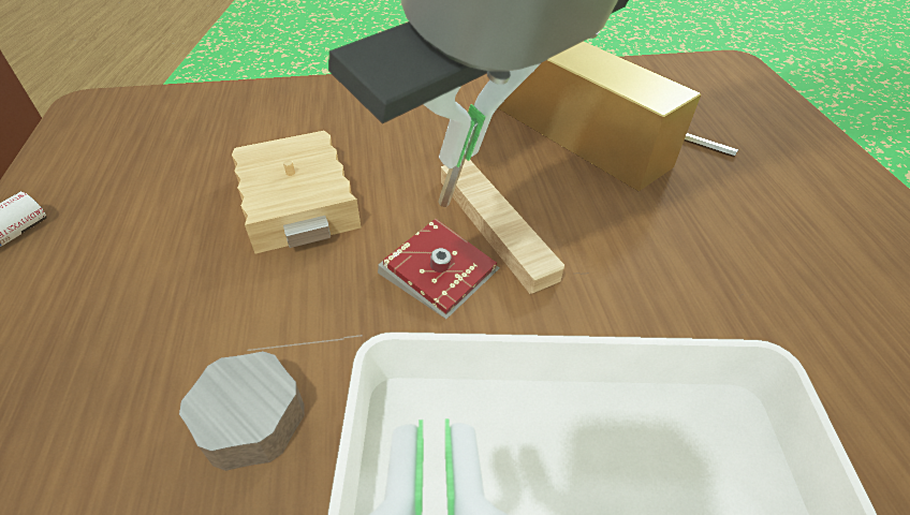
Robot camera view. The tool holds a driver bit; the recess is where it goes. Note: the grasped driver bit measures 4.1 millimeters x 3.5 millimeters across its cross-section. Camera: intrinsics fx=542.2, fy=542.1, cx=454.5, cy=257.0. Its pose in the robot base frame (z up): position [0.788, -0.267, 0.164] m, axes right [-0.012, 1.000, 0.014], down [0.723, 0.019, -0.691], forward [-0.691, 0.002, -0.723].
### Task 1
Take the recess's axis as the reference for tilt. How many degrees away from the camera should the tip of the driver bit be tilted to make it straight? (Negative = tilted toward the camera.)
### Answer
-4.7°

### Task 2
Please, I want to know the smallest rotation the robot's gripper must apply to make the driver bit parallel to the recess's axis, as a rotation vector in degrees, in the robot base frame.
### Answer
[6, -5, 0]

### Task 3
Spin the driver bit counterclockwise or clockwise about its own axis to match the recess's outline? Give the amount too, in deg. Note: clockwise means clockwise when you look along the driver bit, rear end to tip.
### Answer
Unclear from this view: probably between 26.0° clockwise and 5.0° counterclockwise. A closer look or another angle would help.

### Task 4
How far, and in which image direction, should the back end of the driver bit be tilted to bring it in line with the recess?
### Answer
6.0° to the left

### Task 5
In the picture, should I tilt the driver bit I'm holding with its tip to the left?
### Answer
No

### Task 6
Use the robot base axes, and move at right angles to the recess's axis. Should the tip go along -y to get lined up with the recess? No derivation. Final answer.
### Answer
no

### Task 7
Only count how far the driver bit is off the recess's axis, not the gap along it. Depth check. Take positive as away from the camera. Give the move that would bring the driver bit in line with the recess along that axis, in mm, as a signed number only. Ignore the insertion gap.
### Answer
-1.1

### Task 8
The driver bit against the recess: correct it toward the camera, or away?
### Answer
toward the camera

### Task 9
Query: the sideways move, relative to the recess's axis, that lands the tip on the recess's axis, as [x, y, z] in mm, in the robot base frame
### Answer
[1.4, 2.4, -0.4]

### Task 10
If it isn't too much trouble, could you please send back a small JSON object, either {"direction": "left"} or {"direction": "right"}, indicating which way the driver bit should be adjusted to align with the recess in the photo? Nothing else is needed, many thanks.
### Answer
{"direction": "right"}

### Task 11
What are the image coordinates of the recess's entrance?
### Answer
[441, 255]

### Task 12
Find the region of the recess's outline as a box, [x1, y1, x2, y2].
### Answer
[435, 251, 446, 259]

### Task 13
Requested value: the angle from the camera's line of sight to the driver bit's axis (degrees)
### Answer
39.7°

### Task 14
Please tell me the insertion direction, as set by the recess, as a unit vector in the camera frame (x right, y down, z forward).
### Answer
[-0.13, 0.61, 0.78]

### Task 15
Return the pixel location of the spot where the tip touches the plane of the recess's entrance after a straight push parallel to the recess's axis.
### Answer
[435, 252]
